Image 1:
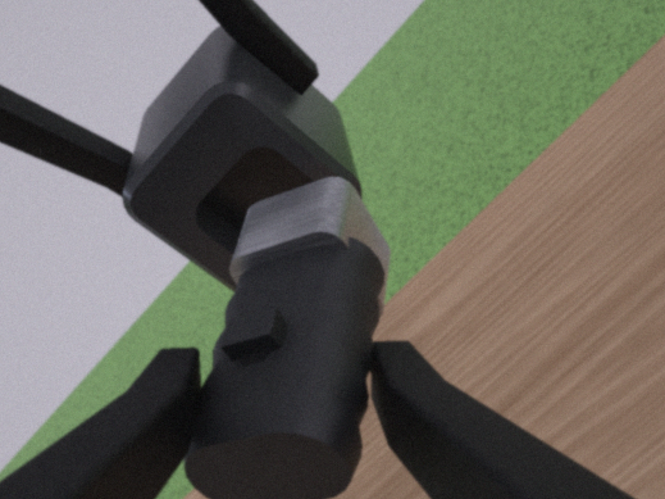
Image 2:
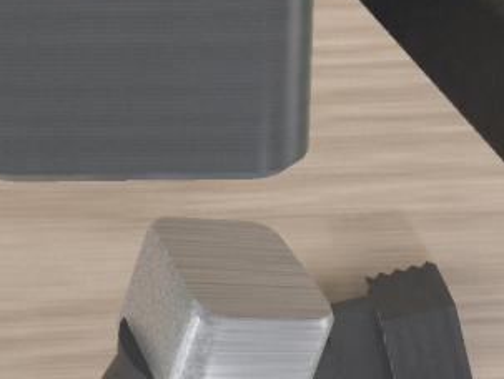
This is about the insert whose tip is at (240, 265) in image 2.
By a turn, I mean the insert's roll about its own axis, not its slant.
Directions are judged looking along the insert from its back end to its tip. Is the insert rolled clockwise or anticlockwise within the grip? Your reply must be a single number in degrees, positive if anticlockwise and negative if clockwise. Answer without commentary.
28.2
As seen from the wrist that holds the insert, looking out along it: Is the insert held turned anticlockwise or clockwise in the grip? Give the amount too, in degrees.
28.2° anticlockwise
